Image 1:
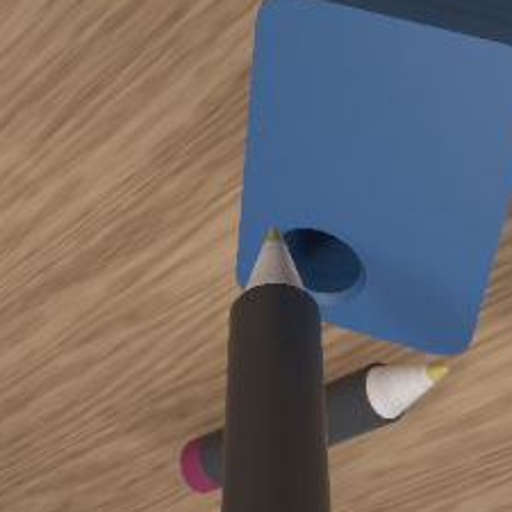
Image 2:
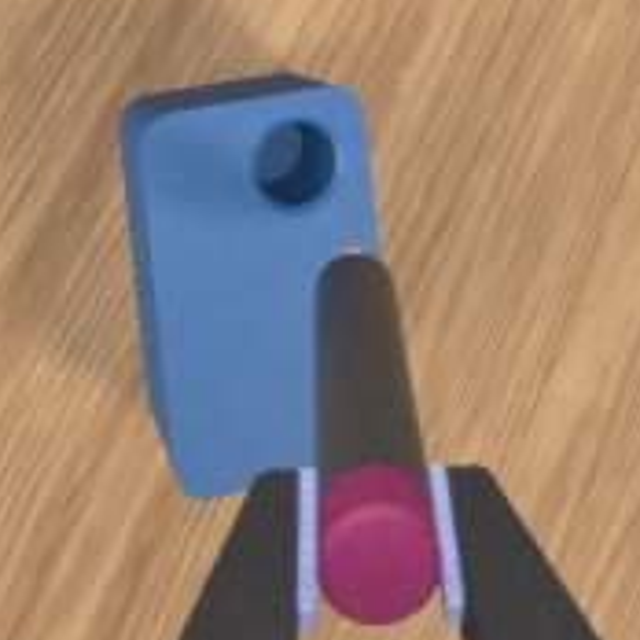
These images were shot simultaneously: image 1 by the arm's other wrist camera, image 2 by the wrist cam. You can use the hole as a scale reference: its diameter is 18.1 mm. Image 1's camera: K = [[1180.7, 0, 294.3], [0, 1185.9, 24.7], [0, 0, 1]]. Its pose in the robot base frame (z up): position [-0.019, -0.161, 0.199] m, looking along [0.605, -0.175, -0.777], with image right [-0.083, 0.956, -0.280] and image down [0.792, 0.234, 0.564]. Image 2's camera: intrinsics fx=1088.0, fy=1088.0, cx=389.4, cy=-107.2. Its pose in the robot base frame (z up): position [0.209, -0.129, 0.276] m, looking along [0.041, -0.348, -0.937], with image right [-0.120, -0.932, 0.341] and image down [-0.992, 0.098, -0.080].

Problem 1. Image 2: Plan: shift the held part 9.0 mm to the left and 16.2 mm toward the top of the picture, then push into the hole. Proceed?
No. Tilt the held part's back end 15.6 degrees to the right and 9.0 degrees toward the top of the picture, pivoting on its leading end. Then make that move, and push it straight in.
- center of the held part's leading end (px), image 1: (274, 230)
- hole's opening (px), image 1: (314, 267)
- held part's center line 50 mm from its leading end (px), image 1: (275, 450)
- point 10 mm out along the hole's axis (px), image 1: (300, 304)
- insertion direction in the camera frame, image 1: [0.28, -0.56, 0.78]
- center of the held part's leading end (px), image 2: (350, 246)
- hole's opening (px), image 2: (299, 164)
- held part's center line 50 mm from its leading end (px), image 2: (361, 364)
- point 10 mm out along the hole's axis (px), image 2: (311, 171)
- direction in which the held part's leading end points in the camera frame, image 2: [-0.07, -0.07, 0.99]
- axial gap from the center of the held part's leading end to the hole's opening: 9.0 mm
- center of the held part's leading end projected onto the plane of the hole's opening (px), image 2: (338, 237)
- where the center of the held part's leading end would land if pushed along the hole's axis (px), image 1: (288, 197)
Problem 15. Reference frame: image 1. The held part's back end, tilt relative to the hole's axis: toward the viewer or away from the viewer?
toward
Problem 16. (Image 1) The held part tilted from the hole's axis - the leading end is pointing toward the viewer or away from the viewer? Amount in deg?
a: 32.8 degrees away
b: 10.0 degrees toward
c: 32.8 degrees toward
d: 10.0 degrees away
d
